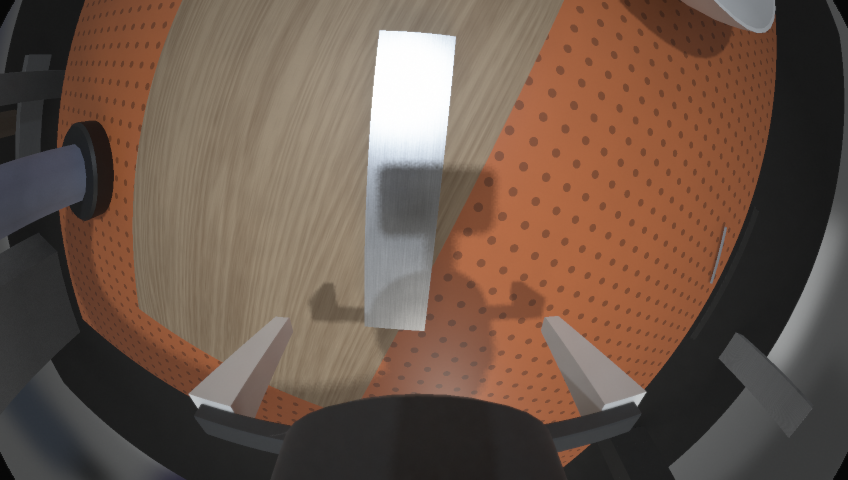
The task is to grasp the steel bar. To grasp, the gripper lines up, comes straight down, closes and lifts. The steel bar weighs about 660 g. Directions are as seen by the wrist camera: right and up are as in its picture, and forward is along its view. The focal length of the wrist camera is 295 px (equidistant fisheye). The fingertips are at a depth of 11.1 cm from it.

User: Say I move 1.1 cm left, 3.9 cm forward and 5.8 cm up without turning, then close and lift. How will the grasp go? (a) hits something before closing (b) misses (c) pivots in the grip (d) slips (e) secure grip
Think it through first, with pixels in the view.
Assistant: Open fingertips: (302, 196) and (496, 195)
Their height above the table: 1.1 cm
Way in: clear.
The fingers overlap it by 0.3 cm from their tips.
Width at the pads: 3.7 cm
Once gripped, the pads press on it about 5° from head-on.
Weight: about 660 g
Center of mass: (403, 192), 0.1 cm horizontally from the middle of where it's gripped
The pads can hold that.
Answer: e

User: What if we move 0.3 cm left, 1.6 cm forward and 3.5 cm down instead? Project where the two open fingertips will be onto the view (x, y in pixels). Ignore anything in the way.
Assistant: (307, 381) and (519, 381)

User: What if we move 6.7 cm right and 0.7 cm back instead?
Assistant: (458, 335) and (665, 312)
